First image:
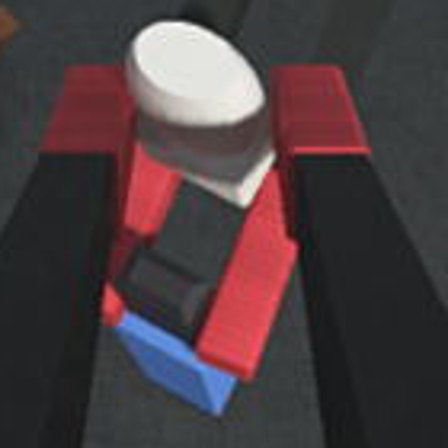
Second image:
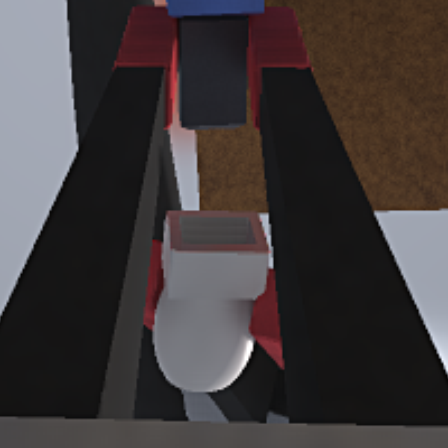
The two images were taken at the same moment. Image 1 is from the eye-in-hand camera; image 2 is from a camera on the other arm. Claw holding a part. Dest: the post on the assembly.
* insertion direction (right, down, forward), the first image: [0.04, 0.44, 0.90]
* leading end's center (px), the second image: (217,230)
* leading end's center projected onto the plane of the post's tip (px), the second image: (217,179)
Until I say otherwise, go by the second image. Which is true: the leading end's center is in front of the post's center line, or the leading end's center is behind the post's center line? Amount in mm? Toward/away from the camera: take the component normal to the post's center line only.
20.3 mm in front
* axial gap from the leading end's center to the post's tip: 10.9 mm
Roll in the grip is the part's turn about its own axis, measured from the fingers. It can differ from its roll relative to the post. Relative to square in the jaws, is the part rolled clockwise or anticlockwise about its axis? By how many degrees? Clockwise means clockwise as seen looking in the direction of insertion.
30 deg clockwise
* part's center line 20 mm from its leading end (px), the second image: (206,318)
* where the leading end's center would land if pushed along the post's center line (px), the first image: (216,164)
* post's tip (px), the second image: (211,124)
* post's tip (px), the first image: (160,282)
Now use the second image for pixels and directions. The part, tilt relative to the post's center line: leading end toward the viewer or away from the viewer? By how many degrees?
1 deg away
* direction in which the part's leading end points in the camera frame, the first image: [0.12, 0.48, 0.87]
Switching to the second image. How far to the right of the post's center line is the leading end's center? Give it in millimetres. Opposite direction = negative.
+1.5
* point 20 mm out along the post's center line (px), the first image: (149,255)
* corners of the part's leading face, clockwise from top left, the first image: (183,84), (287,135), (246,209), (141,154)
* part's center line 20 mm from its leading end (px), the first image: (197,96)
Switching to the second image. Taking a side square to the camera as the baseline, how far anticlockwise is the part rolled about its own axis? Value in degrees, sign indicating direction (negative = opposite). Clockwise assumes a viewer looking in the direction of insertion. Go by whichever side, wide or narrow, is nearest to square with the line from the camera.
-12
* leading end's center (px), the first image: (213,145)
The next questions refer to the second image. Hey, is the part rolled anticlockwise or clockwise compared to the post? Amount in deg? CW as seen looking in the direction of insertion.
1 deg clockwise
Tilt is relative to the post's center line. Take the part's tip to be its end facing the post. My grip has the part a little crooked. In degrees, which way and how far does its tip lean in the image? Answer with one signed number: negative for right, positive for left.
-5°
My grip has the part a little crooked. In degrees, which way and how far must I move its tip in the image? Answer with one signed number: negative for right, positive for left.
5°
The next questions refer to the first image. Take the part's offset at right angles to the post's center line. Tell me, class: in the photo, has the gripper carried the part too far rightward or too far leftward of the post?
It has carried it too far rightward.
